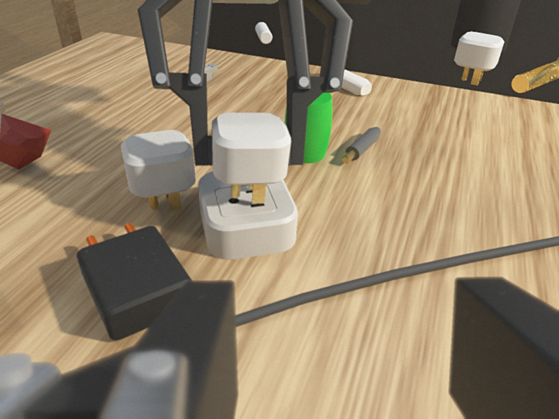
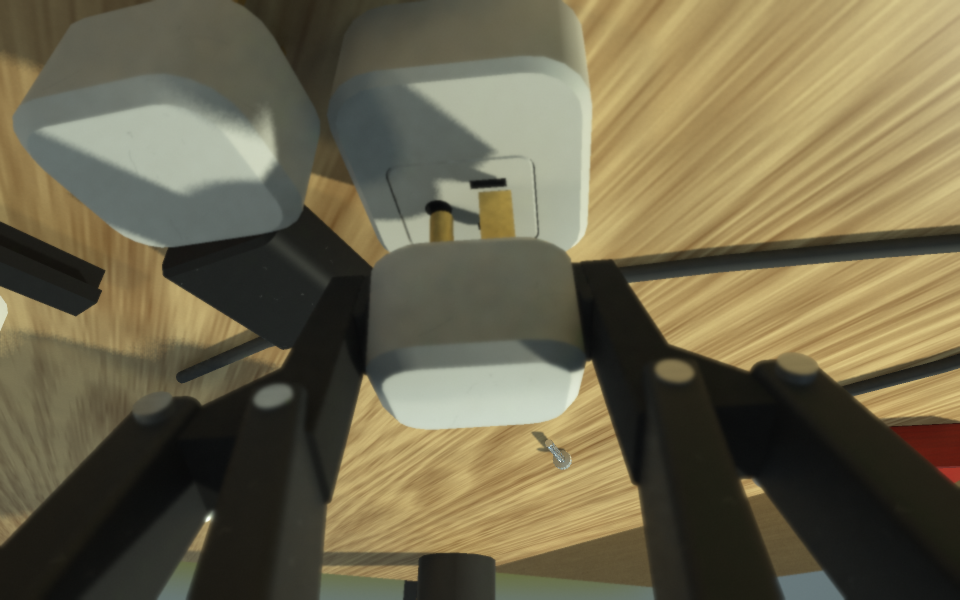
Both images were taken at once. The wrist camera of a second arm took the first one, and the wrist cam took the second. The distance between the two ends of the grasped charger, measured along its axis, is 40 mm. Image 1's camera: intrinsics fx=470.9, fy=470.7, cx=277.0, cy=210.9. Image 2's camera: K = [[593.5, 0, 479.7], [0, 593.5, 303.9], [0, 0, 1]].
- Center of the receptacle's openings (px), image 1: [245, 199]
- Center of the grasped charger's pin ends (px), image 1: [246, 195]
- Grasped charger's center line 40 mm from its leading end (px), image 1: [251, 125]
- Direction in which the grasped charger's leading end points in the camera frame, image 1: [-0.09, 0.79, 0.61]
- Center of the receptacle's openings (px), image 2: [466, 207]
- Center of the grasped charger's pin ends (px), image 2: [470, 214]
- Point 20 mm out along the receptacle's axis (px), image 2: [463, 288]
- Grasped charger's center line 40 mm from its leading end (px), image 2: [478, 400]
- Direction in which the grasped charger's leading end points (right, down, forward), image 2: [-0.05, -0.86, 0.51]
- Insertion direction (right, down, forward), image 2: [0.01, -0.85, 0.53]
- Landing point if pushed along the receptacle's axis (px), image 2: [470, 206]
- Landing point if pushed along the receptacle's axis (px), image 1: [246, 199]
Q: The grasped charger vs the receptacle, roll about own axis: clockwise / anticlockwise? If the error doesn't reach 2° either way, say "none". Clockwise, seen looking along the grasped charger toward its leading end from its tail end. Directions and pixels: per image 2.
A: Clockwise
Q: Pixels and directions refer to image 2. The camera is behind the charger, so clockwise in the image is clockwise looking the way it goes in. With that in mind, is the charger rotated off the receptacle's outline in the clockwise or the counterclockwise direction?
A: It's rotated off in the clockwise direction.
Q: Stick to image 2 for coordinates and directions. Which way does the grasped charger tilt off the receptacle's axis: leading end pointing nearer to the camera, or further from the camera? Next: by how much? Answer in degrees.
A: Nearer, 1°
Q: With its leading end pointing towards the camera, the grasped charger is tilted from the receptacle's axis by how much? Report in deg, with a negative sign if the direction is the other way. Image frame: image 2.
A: +1
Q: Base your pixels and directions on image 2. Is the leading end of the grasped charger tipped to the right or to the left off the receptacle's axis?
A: Left
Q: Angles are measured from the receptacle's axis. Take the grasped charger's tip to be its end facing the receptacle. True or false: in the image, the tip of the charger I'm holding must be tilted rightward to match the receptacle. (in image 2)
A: True
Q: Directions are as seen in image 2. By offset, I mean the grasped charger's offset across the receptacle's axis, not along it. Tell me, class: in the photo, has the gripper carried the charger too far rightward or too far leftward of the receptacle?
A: It has carried it too far rightward.
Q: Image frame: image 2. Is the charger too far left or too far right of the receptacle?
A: right
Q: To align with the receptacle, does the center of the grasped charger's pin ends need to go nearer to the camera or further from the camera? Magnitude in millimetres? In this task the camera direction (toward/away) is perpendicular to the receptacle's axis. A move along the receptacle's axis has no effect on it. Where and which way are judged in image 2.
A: 0 mm
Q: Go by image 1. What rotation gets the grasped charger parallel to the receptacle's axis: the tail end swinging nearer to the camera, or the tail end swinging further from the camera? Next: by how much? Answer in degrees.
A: Further, 1°
